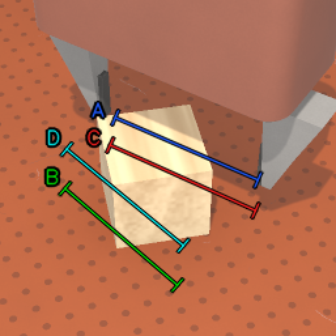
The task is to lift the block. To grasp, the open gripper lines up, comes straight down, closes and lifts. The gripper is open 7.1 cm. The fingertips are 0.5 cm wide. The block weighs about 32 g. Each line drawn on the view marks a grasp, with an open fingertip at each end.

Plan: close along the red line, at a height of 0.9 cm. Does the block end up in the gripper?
No.
